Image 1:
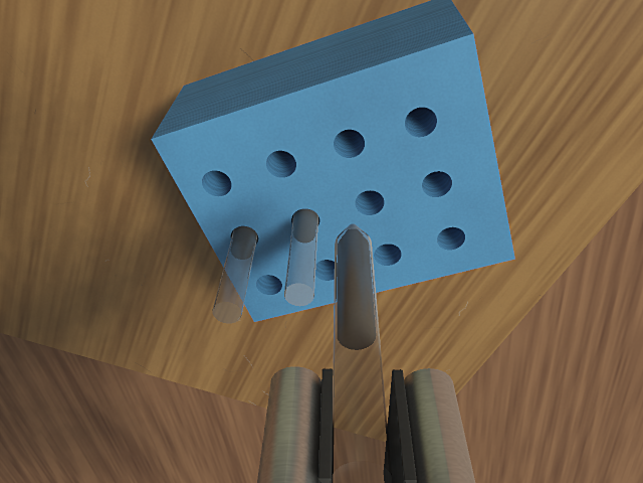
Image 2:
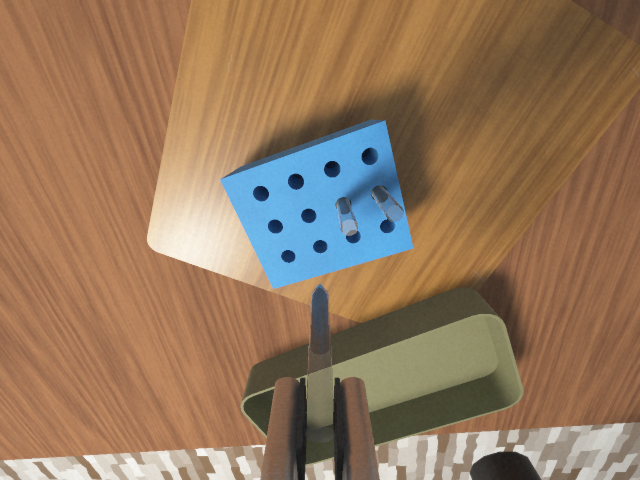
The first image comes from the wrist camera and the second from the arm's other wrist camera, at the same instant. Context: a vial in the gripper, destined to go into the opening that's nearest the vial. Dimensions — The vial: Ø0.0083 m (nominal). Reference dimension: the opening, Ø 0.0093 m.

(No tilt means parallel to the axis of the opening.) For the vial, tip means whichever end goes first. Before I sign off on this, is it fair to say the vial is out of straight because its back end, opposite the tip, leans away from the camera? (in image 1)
No
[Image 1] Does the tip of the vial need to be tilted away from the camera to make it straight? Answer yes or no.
no
